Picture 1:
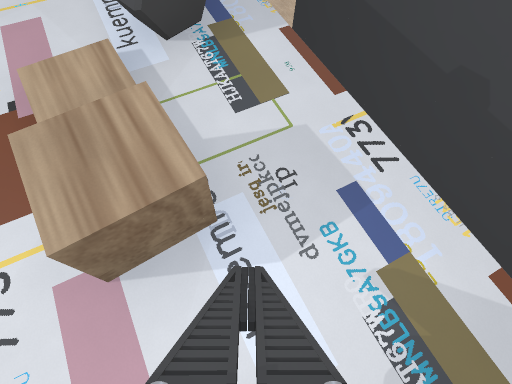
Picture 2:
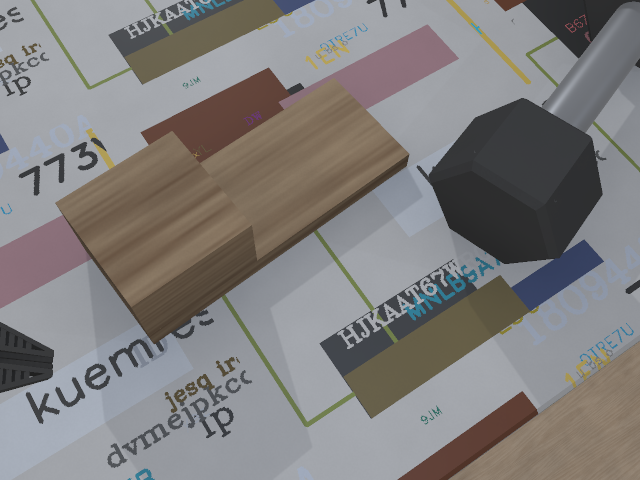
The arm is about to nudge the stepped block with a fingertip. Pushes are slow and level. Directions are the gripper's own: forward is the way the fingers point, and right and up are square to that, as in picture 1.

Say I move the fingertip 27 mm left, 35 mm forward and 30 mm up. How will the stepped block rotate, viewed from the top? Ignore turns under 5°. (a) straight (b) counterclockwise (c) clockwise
b

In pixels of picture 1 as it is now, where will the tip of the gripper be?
[187, 163]

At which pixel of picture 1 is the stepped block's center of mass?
[114, 156]

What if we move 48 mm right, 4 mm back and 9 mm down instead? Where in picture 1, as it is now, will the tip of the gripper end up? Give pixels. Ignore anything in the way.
[376, 298]

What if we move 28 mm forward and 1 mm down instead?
[248, 234]

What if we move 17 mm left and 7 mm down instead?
[201, 285]
